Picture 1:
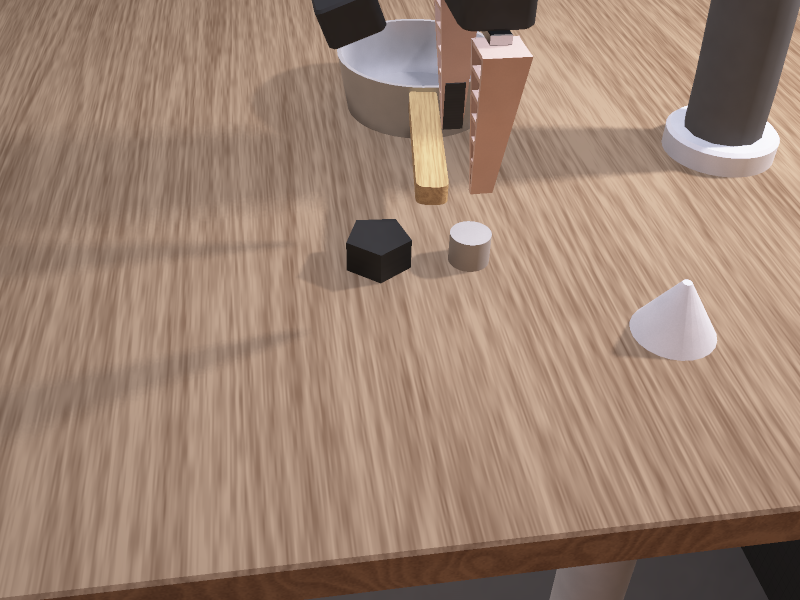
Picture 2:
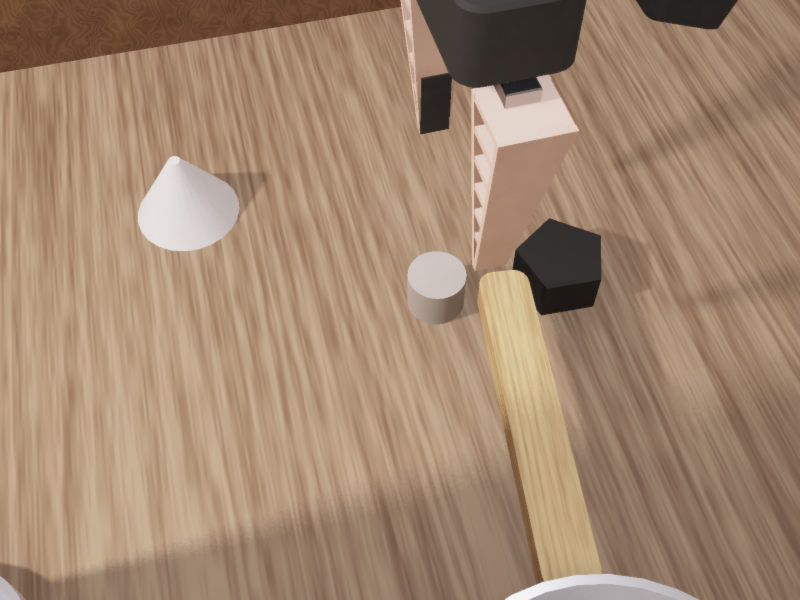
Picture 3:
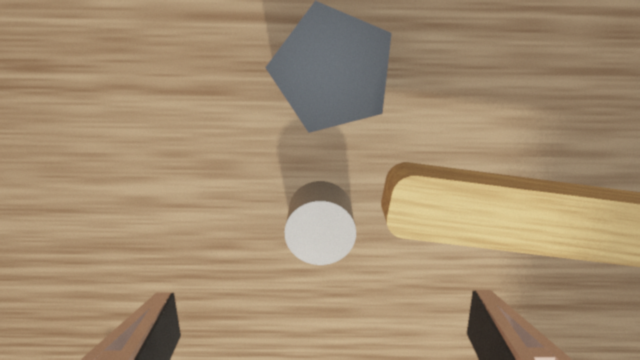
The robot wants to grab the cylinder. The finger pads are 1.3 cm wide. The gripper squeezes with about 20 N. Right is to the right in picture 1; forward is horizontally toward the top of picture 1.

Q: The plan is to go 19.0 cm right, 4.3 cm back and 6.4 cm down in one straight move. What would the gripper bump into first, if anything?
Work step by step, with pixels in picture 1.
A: Path of the gripper's tip: (465, 157) to (758, 287)
Height above the table: 8.0 cm to 1.5 cm
After 13.0 cm, a finger hits the cone at (685, 279).
Answer: The cone
